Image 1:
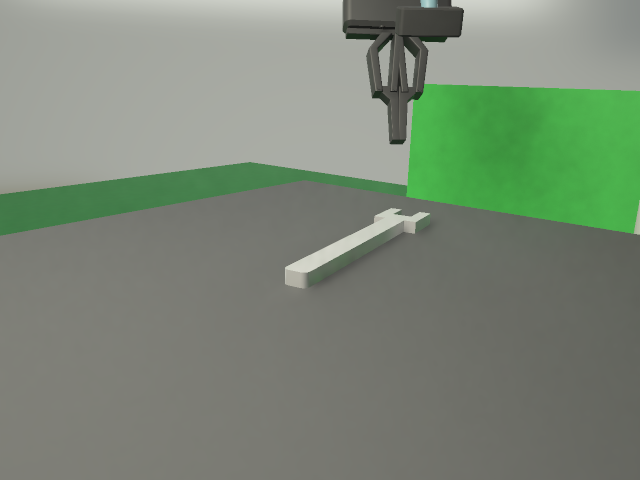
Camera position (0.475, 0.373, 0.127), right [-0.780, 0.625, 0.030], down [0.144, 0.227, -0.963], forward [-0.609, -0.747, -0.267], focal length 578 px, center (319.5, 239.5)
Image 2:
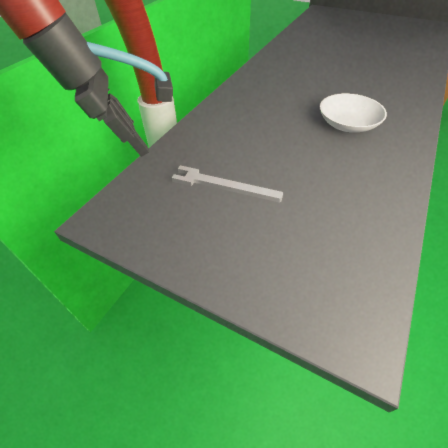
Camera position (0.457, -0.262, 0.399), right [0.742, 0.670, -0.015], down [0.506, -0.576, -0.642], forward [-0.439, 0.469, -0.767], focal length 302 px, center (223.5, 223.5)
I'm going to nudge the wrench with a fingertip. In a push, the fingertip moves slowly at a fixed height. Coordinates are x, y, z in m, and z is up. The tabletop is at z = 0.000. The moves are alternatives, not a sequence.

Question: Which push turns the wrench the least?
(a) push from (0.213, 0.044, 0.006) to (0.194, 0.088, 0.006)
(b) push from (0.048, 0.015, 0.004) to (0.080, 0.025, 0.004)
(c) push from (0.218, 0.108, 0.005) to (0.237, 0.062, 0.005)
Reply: (b)

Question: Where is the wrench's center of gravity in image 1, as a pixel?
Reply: (368, 238)
